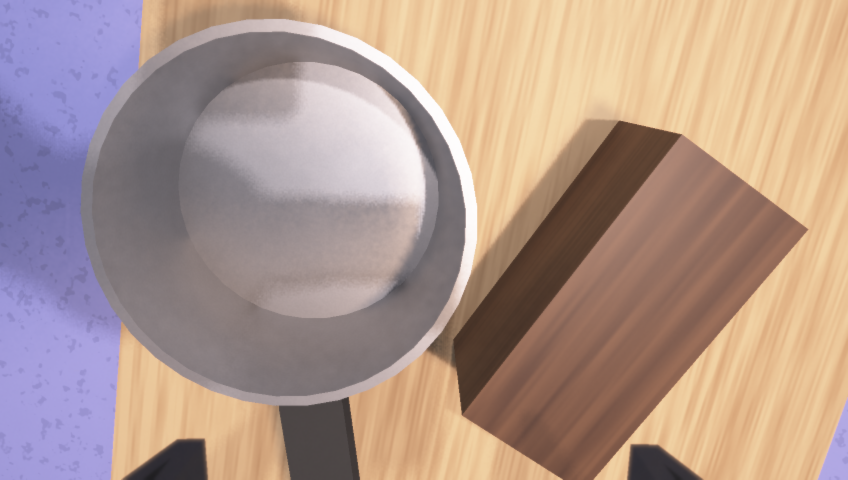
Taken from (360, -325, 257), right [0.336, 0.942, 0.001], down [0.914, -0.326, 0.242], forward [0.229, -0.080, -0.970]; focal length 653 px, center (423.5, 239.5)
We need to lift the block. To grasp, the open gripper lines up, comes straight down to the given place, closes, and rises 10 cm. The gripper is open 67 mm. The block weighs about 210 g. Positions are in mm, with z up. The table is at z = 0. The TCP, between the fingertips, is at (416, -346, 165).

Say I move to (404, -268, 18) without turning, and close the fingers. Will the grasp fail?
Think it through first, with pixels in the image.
Open fingertips: (520, 139) and (705, 141)
Their height above the table: 18 mm
Way in: clear.
The fingers overlap it by 45 mm from their tips.
They meet a corner or a slope.
That's too steep for friction to hold.
Answer: Yes.
